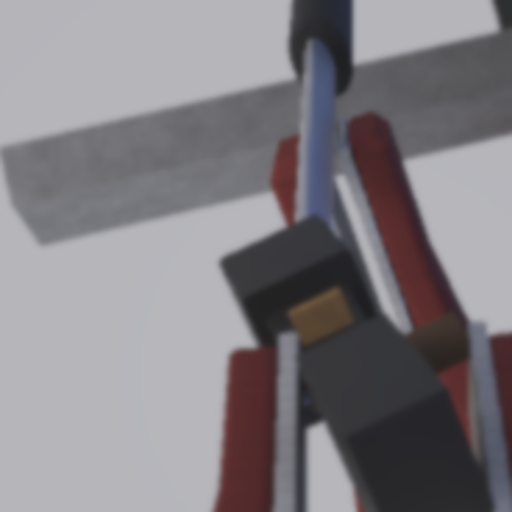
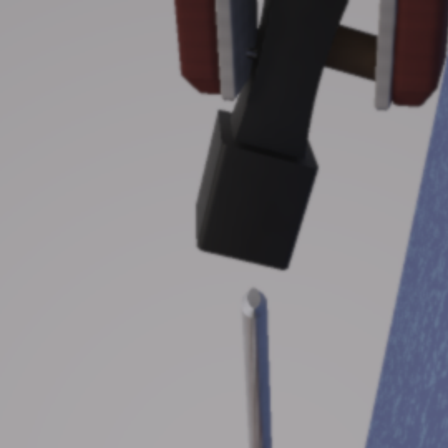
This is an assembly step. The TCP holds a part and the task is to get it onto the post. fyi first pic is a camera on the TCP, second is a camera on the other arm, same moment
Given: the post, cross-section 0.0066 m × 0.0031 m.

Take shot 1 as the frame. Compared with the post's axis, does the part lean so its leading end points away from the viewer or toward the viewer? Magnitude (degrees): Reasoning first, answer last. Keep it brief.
Leading end at [295, 299]
30 mm back along its center line: [385, 430]
If it were straight, that would be at [284, 504]
The difference has a component of 66.3 px toward the viewer
At about 10.74 px/mm, that's 66.3 / 10.74 = 6.2 mm
Its rear end leans asin(6.2 / 30) = 12° that way, so its leading end points away from the viewer
Answer: away, 12°
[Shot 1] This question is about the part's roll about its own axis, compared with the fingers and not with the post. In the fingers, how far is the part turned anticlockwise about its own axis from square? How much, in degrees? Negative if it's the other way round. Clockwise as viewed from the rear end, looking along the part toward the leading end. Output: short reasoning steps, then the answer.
Across its leading end, its midline runs from [245, 322] to [345, 275]
Square in the fingers, that would run from [241, 307] to [349, 291]
So it's rolled about 18° anticlockwise
Answer: 18
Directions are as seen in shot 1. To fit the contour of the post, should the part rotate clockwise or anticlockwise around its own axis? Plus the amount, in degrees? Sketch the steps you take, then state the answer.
Across its leading end, its midline runs from [245, 322] to [345, 275]
Matched to the post, that would run from [244, 321] to [346, 276]
So it's rolled about 1° anticlockwise
Answer: clockwise, 1°
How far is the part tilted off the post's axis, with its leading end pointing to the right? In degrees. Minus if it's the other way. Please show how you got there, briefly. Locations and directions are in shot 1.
Leading end at [295, 299]
30 mm back along its center line: [385, 430]
If it were straight, that would be at [284, 504]
The difference has a component of 96.9 px to the right
At about 13.43 px/mm, that's 96.9 / 13.43 = 7.2 mm
Its rear end leans asin(7.2 / 30) = 14° that way, so its leading end points to the left
Answer: -14
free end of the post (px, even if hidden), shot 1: [312, 261]
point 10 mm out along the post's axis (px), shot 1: [310, 317]
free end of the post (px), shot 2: [253, 297]
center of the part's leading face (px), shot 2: [239, 238]
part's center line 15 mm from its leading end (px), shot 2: [276, 99]
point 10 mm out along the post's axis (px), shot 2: [250, 215]
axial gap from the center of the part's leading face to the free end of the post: 7.1 mm
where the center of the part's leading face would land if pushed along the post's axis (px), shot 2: [242, 295]
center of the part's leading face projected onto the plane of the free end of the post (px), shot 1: [297, 260]
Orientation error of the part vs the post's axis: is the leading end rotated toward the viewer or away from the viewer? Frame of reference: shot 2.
toward
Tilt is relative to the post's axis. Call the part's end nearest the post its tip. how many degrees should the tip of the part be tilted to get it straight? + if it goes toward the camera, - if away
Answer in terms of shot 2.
-6°
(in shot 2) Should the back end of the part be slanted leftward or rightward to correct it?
It should be slanted leftward.
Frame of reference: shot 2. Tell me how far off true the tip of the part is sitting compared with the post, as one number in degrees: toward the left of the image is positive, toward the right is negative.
18°
